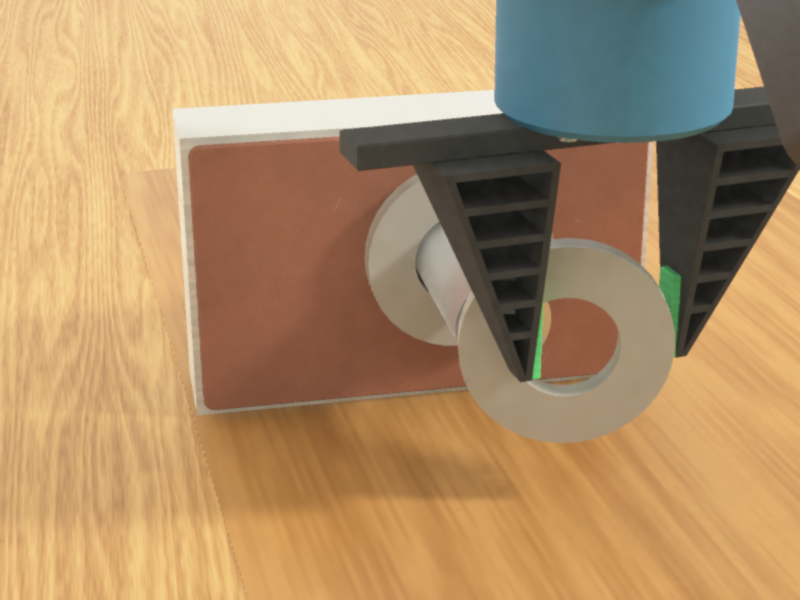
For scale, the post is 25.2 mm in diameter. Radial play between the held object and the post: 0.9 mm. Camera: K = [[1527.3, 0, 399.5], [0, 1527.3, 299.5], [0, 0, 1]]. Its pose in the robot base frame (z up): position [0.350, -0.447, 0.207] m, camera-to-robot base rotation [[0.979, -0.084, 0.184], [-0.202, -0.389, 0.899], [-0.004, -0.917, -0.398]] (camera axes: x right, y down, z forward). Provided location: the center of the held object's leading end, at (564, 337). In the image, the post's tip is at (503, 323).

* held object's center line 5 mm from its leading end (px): (566, 345)
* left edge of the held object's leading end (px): (457, 336)
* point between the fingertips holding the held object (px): (598, 363)
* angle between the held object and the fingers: 90.2 degrees
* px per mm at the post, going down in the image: 3.6
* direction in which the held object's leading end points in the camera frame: [0.00, -0.40, 0.92]
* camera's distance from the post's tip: 39.0 cm
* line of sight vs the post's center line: 28.6 degrees
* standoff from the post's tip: 9 mm
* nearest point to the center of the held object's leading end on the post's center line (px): (512, 338)
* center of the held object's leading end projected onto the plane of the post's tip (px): (554, 323)
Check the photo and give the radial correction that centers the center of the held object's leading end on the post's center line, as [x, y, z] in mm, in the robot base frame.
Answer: [-13.4, 0.1, 1.0]
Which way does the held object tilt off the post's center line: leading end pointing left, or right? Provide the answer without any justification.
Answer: right
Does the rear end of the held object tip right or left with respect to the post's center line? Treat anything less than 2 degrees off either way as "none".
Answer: left
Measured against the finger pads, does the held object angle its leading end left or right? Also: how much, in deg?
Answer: 18.9 degrees right
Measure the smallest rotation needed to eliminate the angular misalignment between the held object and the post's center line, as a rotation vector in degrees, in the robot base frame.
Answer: [0, 0, 12]
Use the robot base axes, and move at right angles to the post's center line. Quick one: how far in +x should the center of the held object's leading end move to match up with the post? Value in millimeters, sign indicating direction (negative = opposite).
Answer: -13
